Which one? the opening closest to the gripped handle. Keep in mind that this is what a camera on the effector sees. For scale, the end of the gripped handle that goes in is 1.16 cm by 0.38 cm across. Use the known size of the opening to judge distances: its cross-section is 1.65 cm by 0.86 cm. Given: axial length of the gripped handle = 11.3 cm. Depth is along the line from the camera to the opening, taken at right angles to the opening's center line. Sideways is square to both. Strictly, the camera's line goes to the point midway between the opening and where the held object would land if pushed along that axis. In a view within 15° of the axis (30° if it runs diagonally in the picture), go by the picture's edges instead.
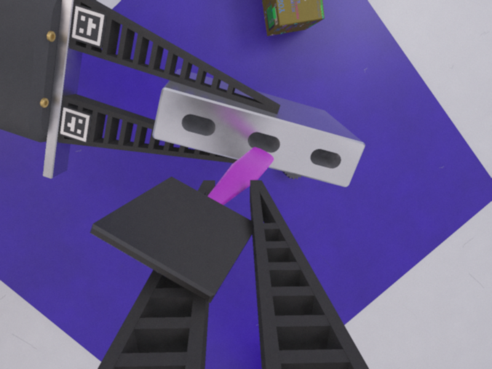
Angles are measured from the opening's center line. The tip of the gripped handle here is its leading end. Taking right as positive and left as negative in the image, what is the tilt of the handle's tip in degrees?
15°
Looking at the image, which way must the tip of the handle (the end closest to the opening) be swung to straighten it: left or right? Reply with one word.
left
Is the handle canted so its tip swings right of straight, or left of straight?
Right
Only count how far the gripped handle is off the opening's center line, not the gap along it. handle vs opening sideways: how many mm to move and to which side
1.8 mm, right
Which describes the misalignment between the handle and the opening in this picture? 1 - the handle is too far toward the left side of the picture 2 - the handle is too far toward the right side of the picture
1
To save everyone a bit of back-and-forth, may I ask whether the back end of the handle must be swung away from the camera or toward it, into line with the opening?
Away
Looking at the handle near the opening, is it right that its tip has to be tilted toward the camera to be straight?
Yes
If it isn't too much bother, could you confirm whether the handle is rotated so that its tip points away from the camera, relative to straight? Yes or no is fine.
Yes
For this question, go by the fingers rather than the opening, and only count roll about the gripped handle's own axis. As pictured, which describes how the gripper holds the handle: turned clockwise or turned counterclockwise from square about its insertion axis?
It's held turned clockwise from square.
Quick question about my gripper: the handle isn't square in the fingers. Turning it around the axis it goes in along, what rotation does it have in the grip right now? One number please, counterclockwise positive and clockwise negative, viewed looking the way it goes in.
-25°
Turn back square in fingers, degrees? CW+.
-25°
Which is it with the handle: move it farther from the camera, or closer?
Move it closer to the camera, 2.1 mm.
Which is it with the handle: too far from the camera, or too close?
Too far from the camera, 2.1 mm.
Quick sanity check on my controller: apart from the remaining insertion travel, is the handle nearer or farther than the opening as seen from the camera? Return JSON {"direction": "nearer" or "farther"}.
{"direction": "farther"}
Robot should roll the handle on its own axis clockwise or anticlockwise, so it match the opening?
anticlockwise
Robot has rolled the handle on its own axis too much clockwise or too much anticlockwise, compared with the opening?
clockwise
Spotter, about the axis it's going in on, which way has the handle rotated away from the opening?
Clockwise
